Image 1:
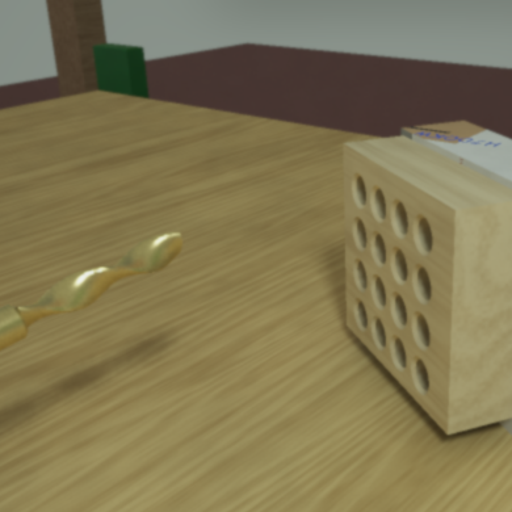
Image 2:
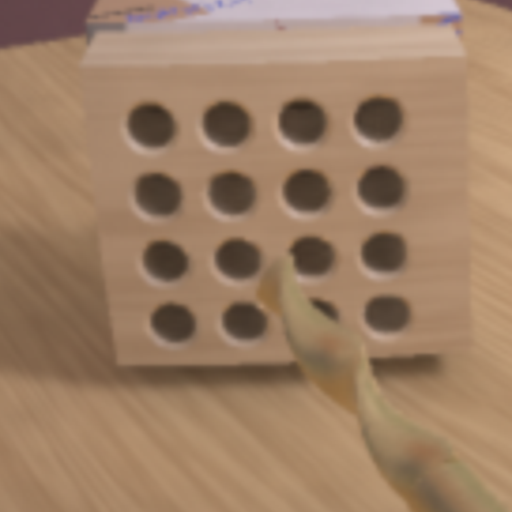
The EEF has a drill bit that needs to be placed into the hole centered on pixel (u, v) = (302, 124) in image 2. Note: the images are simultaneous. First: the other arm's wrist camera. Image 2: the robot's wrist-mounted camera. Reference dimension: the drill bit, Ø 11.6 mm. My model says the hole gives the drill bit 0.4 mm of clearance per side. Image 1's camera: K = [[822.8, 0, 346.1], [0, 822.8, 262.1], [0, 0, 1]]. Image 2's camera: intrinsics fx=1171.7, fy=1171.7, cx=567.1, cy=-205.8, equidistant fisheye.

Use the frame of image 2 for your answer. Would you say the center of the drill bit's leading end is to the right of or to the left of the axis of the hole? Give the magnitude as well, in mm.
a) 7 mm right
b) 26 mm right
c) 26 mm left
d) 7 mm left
d
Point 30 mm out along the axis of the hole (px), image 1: (324,230)
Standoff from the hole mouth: 82 mm
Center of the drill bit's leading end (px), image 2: (274,278)
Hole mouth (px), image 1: (399,219)
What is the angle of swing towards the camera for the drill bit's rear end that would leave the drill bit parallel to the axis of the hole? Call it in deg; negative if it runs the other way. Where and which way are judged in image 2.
+8
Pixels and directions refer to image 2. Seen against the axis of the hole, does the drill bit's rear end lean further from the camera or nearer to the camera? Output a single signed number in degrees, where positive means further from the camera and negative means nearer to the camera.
+8
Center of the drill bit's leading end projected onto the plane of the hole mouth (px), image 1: (390,210)
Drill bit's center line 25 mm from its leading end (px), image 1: (115,273)
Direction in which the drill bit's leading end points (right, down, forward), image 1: [0.70, -0.41, 0.58]
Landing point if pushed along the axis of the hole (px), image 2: (272,120)
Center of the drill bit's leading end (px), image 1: (177,243)
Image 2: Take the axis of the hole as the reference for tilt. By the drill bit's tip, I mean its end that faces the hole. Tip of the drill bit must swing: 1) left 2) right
2
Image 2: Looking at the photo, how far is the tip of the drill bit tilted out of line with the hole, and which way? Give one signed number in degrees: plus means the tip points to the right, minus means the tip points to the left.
-22°
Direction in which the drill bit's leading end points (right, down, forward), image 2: [-0.58, -0.22, 0.78]
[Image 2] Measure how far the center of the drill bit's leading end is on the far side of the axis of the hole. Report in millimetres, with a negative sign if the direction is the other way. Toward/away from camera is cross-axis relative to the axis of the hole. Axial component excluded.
-1
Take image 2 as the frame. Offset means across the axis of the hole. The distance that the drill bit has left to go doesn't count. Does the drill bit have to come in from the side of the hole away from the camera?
No
